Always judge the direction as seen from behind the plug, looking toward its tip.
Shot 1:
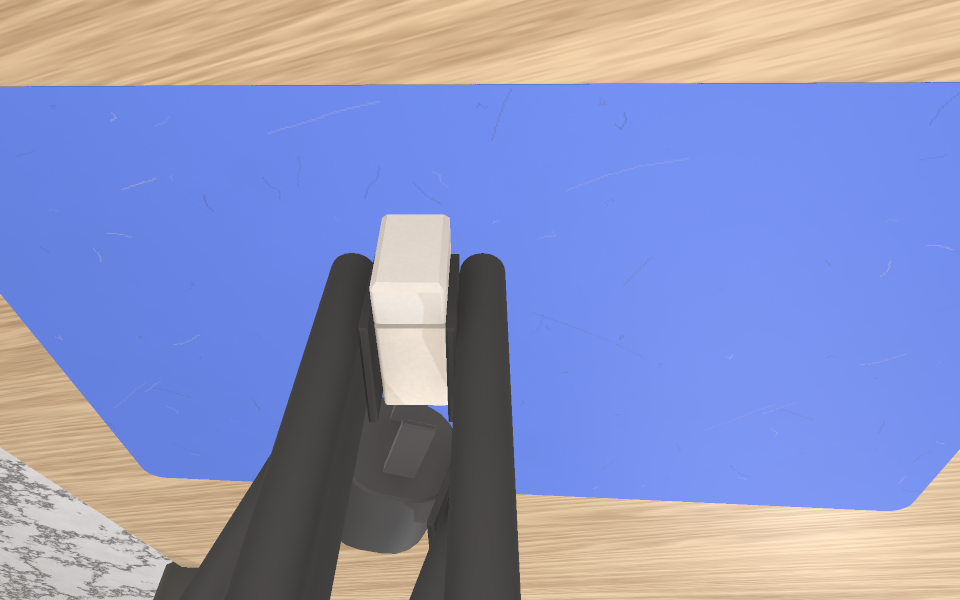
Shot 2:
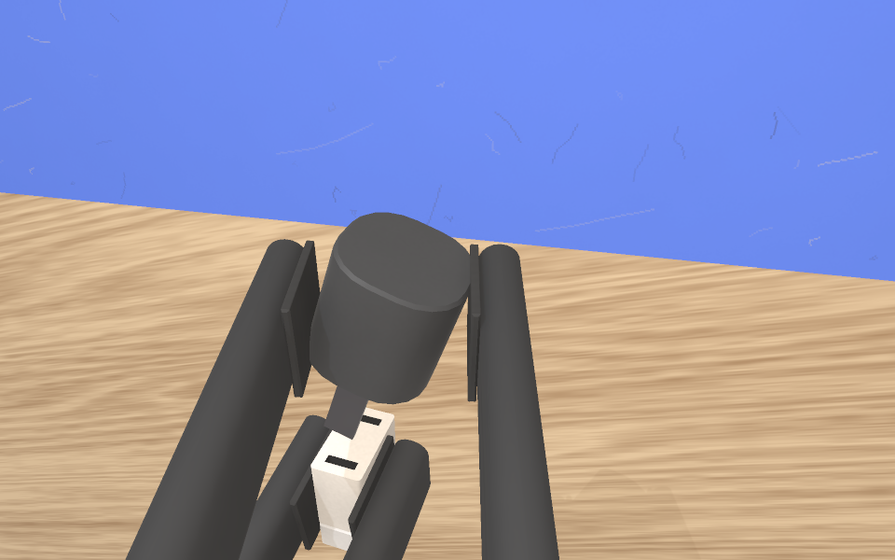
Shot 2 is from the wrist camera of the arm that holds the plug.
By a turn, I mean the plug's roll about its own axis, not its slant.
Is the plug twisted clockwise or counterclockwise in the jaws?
Clockwise

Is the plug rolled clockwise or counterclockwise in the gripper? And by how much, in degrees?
Clockwise, 17 degrees
